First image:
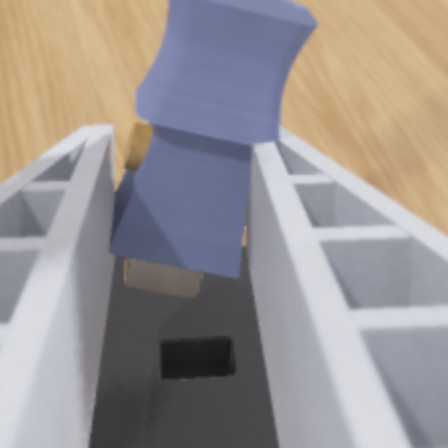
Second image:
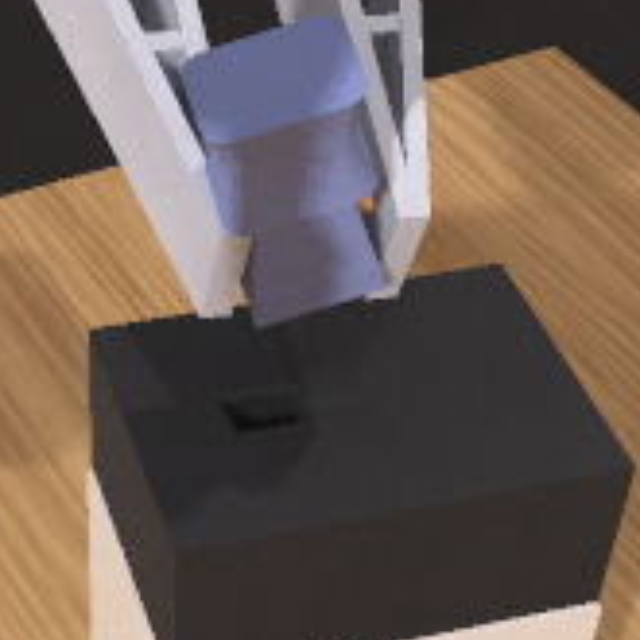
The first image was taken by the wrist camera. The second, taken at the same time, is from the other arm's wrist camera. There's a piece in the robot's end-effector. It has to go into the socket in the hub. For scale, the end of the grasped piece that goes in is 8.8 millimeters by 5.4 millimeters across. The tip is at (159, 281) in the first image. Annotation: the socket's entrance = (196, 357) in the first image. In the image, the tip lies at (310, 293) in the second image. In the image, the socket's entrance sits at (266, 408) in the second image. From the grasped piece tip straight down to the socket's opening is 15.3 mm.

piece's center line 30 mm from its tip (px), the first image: (226, 49)
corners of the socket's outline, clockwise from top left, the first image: (159, 341), (230, 337), (234, 374), (160, 378)
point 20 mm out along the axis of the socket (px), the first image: (200, 242)
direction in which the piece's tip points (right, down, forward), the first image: [-0.28, 0.93, 0.23]
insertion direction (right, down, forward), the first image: [-0.06, 0.87, 0.50]
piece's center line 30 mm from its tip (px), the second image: (281, 121)
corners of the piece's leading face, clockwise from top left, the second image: (269, 286), (339, 265), (352, 299), (282, 321)
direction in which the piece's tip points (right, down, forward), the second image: [0.15, 0.43, 0.89]
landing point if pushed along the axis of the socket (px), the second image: (301, 394)
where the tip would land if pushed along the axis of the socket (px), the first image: (159, 368)
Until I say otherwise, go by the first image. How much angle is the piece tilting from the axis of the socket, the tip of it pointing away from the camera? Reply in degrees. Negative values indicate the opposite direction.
-15
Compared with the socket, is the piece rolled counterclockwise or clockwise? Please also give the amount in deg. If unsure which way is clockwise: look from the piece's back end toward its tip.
clockwise, 3°
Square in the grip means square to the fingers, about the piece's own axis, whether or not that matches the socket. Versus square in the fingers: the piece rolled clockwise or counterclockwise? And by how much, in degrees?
counterclockwise, 2°
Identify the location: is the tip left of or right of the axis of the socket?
left
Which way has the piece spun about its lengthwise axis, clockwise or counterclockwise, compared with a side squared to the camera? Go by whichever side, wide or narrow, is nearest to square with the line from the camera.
counterclockwise
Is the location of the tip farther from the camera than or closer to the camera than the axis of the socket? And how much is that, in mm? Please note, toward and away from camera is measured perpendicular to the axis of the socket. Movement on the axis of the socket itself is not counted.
closer, 1.7 mm
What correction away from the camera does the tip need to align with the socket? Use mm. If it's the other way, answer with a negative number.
1.7
